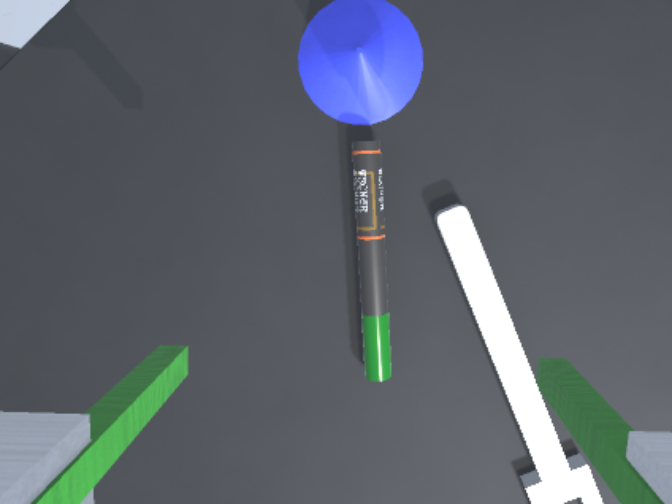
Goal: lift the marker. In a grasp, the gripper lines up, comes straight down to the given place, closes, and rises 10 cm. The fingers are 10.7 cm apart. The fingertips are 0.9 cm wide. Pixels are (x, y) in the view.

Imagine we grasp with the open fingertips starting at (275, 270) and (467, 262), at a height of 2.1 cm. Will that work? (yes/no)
no
